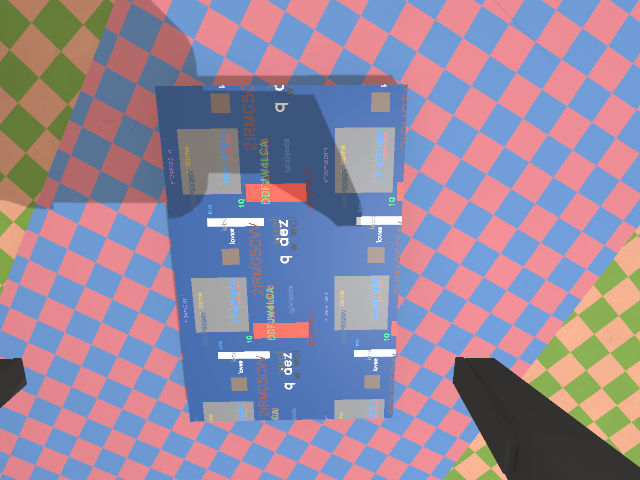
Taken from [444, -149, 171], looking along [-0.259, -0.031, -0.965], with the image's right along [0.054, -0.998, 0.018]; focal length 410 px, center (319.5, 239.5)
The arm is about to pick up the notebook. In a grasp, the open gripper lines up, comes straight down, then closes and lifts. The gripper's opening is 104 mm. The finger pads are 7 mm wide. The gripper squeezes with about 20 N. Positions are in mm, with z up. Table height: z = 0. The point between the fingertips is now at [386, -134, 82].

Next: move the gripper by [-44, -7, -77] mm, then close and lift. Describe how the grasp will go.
It's held firmly, and lifts cleanly.

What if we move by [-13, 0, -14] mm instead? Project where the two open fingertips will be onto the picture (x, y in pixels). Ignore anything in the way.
[65, 382] and [430, 381]
